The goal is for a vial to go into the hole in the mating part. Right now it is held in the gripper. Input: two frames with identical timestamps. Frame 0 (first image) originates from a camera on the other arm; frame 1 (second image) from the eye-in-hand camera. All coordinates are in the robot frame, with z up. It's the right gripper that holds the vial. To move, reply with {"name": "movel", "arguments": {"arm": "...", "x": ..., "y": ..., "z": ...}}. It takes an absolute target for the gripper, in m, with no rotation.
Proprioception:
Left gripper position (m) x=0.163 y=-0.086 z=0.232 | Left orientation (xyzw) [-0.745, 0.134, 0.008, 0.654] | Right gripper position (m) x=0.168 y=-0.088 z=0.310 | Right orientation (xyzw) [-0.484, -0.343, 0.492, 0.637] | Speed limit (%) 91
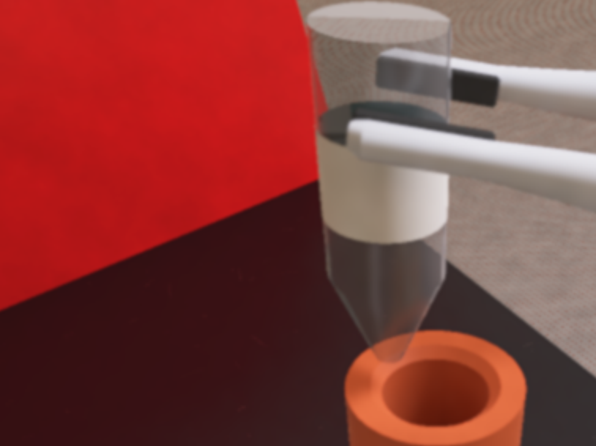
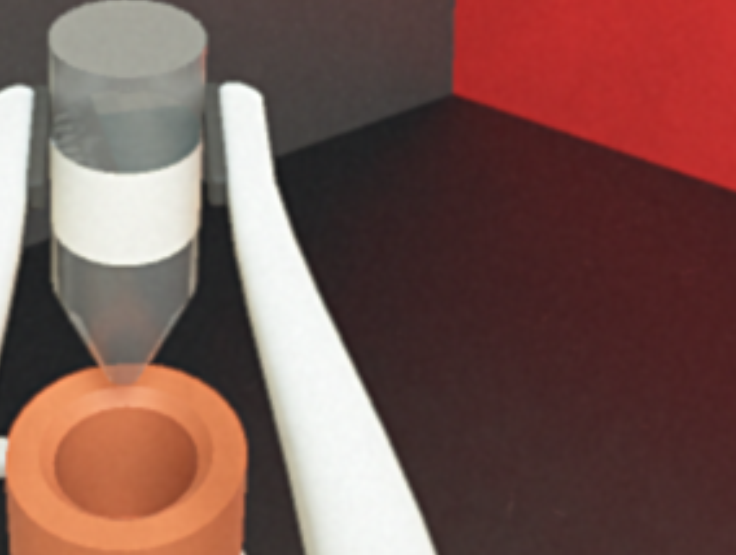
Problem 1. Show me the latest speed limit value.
91%
